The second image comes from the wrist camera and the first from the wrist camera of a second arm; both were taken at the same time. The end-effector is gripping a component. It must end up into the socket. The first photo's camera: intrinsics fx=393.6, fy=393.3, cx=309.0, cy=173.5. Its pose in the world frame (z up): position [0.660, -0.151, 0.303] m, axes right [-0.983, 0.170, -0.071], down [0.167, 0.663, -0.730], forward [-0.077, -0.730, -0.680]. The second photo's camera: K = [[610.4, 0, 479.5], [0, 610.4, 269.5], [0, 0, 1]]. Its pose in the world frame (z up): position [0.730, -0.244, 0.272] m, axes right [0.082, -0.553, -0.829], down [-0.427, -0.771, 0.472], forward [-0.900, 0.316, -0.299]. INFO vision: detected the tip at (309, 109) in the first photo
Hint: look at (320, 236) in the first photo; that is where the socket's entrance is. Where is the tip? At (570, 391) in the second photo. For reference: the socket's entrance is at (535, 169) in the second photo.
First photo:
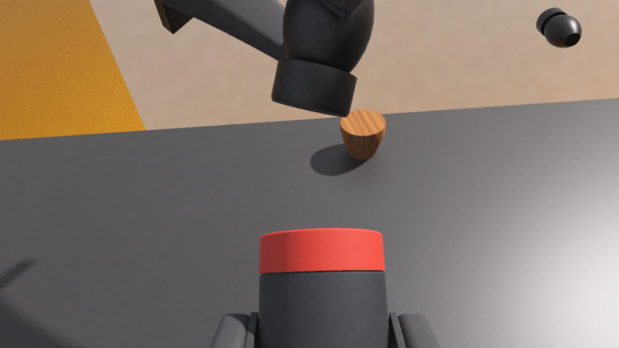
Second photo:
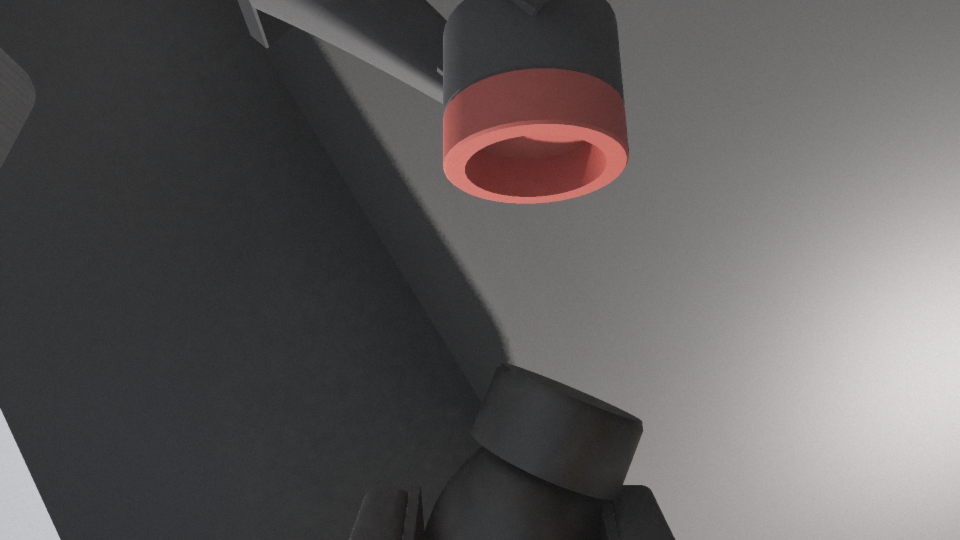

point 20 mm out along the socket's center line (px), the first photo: (318, 154)
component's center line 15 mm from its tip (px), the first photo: (321, 52)
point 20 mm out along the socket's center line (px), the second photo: (540, 295)
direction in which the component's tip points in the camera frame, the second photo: [0.37, -0.92, 0.07]
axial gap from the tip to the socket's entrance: 33.8 mm
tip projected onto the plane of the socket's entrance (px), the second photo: (557, 164)
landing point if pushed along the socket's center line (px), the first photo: (312, 238)
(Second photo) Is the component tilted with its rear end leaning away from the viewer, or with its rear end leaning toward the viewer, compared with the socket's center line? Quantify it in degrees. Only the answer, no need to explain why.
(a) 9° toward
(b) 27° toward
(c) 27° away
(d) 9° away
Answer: d
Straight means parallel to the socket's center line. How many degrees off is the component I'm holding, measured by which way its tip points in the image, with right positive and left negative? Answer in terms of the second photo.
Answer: 24°
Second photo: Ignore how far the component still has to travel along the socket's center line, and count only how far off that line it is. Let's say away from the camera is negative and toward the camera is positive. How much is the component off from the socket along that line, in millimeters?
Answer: +1.0 mm
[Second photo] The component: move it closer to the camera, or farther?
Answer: Farther
